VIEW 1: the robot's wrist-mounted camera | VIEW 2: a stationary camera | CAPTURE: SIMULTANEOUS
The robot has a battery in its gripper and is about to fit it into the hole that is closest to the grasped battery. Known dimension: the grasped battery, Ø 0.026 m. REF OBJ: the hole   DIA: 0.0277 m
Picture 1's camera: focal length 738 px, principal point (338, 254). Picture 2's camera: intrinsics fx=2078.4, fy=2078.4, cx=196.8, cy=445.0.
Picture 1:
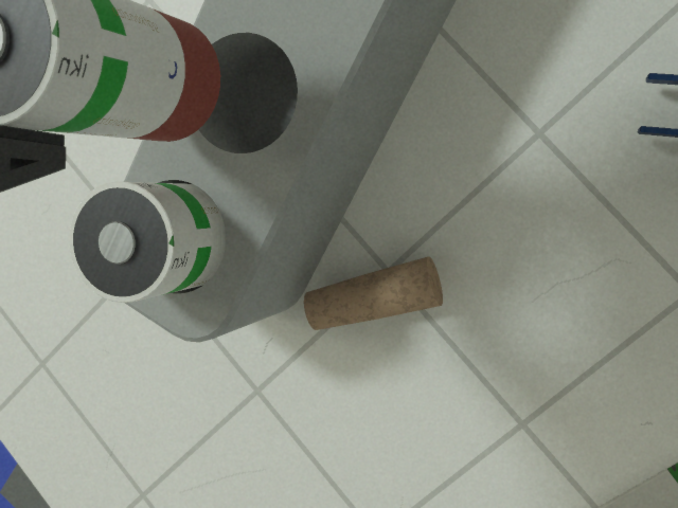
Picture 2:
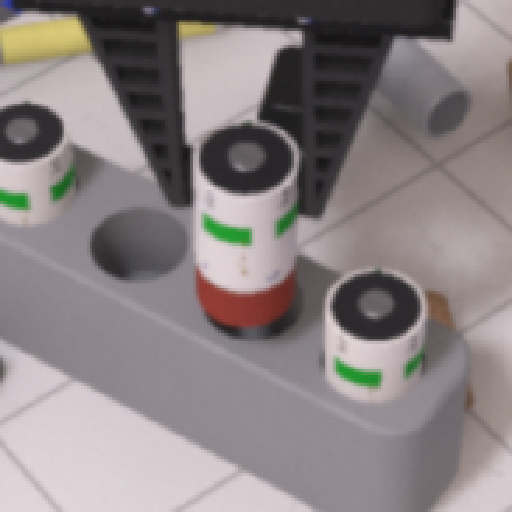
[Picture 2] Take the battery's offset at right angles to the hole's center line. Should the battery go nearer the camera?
No

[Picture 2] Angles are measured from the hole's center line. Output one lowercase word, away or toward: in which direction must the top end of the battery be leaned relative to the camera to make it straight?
away

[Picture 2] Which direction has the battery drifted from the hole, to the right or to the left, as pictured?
It has drifted to the left.
